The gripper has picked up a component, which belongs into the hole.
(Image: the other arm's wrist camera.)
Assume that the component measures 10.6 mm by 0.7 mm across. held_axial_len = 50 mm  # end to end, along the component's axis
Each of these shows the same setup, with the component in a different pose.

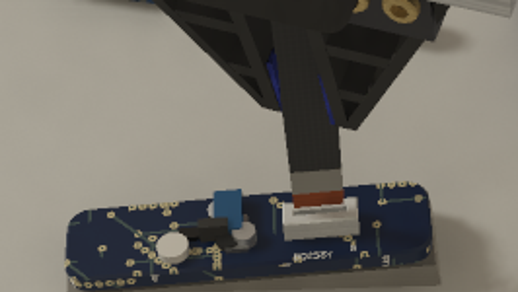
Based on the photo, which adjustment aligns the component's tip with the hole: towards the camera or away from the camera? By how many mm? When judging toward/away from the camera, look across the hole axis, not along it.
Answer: Towards, 0.1 mm
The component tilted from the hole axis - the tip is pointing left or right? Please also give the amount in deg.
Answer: 0°
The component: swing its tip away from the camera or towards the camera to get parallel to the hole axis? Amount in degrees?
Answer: 0°
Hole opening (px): x=319, y=210

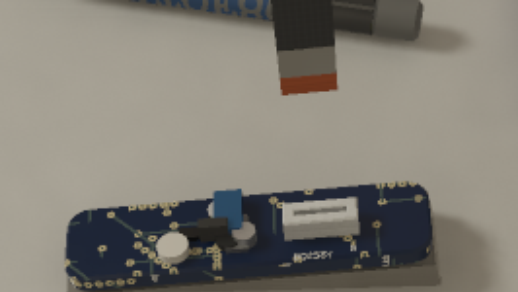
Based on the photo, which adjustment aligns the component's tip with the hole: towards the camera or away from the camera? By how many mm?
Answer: 0.0 mm
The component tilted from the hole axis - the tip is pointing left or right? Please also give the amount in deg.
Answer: 0°
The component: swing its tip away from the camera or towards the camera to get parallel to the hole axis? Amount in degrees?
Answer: 0°
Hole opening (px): x=319, y=210

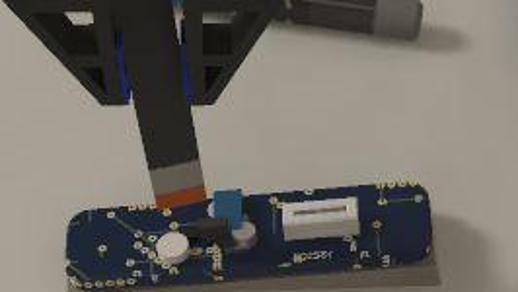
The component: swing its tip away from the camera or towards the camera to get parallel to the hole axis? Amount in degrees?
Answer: Away, 8°
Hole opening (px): x=319, y=210

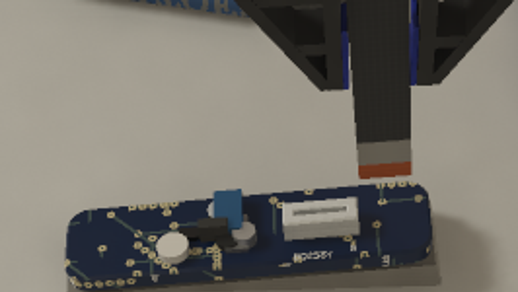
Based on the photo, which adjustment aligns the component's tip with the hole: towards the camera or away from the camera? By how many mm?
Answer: Away, 2.8 mm
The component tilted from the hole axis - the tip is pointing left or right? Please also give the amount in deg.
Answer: Right, 1°
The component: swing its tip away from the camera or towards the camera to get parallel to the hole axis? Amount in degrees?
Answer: Towards, 3°
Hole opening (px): x=319, y=210

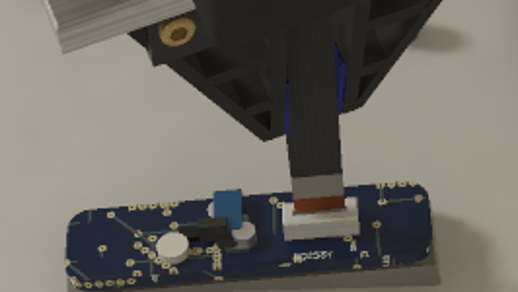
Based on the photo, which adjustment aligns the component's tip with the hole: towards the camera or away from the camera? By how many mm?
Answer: 0.0 mm
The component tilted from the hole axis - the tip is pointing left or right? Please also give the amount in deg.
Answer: 0°
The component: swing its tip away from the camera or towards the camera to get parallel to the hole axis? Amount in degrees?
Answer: 0°
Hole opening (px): x=319, y=210

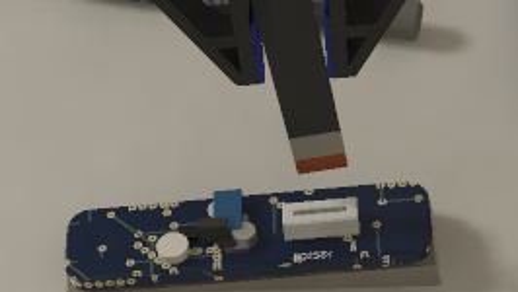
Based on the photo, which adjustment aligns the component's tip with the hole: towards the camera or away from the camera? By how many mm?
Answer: Towards, 4.3 mm
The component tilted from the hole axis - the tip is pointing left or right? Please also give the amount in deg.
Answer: Right, 7°
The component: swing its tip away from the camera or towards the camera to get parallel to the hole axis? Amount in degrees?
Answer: 0°
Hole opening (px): x=319, y=210

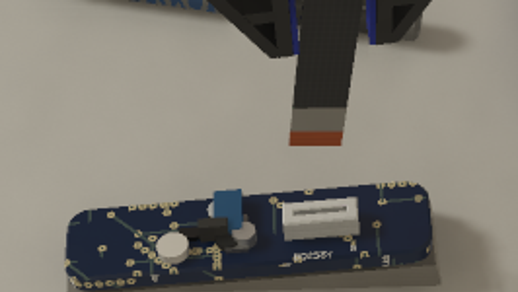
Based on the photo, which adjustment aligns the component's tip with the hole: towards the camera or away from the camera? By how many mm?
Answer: Towards, 2.3 mm
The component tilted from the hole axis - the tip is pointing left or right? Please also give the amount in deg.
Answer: Left, 9°
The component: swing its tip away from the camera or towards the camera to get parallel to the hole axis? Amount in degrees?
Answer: Towards, 3°
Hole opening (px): x=319, y=210

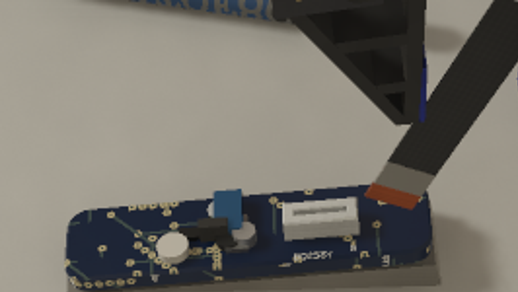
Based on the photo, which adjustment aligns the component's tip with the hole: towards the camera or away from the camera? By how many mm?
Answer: Away, 7.9 mm
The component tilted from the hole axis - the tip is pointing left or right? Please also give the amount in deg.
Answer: Left, 28°
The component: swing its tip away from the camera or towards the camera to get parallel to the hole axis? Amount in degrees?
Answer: 0°
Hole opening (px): x=319, y=210
